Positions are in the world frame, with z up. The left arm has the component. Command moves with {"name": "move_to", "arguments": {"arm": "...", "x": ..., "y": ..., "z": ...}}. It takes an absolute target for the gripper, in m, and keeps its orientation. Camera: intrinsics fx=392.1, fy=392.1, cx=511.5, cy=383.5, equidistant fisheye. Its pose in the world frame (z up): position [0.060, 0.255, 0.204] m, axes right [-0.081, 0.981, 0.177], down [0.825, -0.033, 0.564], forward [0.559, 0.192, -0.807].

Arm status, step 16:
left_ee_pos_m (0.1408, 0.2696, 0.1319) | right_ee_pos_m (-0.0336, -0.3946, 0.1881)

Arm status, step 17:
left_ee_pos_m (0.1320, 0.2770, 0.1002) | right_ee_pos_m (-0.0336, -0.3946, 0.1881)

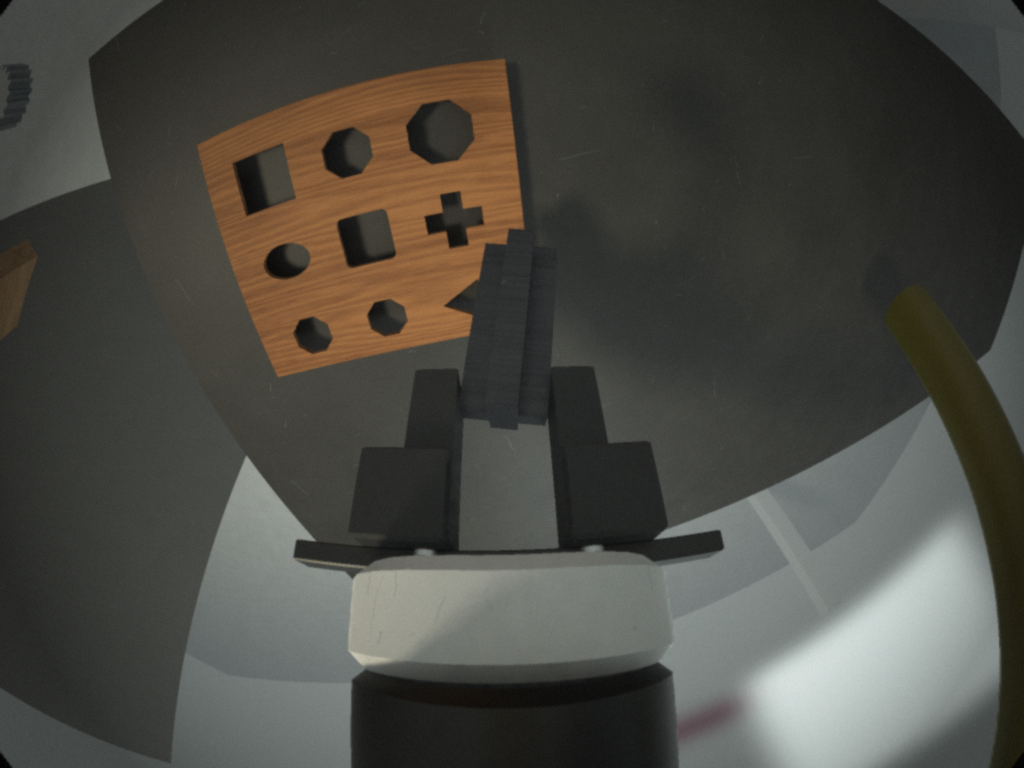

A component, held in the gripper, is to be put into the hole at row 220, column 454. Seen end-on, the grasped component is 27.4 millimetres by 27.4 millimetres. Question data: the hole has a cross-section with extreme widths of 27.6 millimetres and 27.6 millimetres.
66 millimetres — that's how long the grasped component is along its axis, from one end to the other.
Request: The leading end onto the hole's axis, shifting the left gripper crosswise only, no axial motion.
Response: {"name": "move_to", "arguments": {"arm": "left", "x": 0.1276, "y": 0.2529, "z": 0.1002}}
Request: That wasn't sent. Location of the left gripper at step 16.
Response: (0.1408, 0.2696, 0.1319)
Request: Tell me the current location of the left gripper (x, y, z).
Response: (0.1320, 0.2770, 0.1002)
